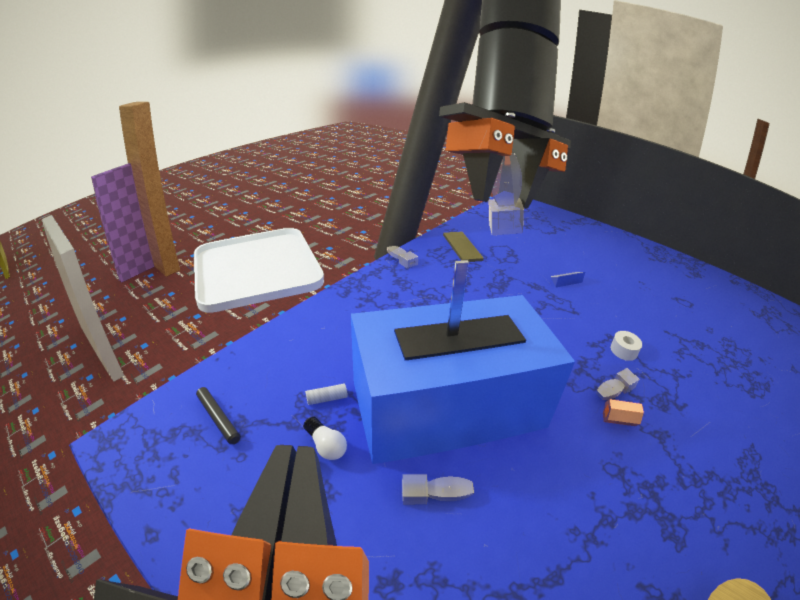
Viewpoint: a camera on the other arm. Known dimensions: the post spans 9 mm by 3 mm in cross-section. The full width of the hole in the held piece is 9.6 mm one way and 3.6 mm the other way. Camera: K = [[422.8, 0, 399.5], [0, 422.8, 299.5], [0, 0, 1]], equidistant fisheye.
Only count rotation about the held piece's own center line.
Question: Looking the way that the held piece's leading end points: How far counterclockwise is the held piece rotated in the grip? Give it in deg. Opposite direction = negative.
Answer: -27.7
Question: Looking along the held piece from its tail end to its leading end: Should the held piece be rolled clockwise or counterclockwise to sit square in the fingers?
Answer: Counterclockwise
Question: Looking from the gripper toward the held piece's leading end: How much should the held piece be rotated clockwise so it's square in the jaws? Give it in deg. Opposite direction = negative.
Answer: -27.7
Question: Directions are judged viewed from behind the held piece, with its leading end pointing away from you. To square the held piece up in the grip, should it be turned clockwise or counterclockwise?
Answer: Counterclockwise
